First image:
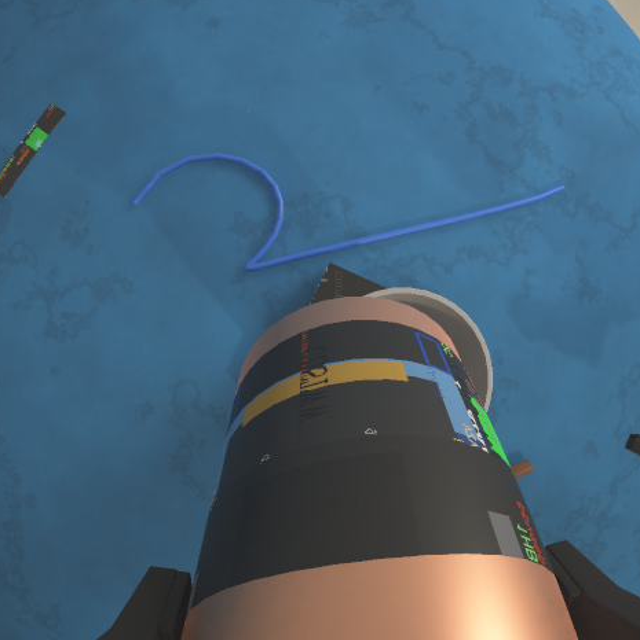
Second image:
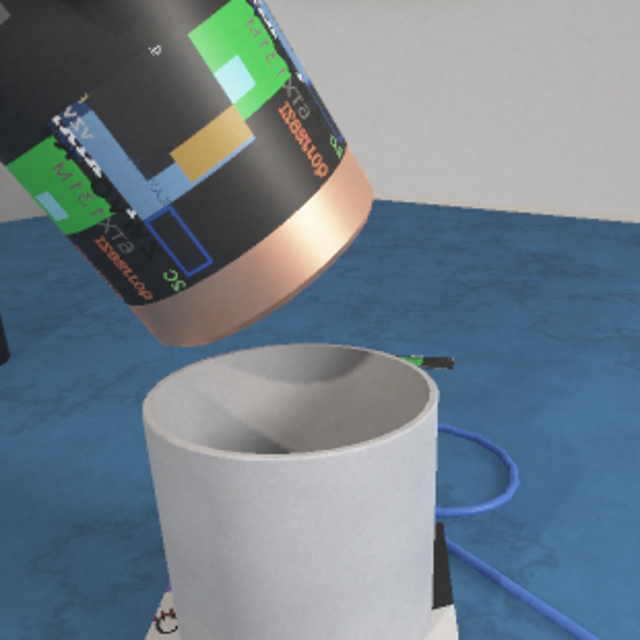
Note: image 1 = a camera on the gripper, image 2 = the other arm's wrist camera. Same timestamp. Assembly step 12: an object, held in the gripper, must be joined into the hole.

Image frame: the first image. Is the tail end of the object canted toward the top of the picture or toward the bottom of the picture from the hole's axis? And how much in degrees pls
32° down

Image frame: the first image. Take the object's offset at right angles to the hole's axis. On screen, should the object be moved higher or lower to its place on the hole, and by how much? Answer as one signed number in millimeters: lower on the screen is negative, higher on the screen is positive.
-1.9 mm

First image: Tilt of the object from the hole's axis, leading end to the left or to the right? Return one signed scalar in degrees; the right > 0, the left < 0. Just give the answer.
2

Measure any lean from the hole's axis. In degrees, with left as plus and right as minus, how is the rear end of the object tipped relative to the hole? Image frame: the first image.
+2°
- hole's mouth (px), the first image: [402, 386]
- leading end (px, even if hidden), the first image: [351, 391]
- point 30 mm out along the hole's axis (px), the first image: [426, 396]
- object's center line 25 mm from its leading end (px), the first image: [357, 453]
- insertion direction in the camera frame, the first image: [0.03, 0.23, 0.97]
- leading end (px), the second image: [265, 265]
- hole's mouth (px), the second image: [292, 390]
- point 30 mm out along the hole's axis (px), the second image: [284, 263]
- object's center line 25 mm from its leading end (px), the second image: [201, 176]
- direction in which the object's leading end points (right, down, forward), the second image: [0.51, 0.68, 0.53]
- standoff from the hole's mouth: 25.2 mm
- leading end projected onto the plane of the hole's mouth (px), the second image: [273, 361]
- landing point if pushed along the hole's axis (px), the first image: [341, 383]
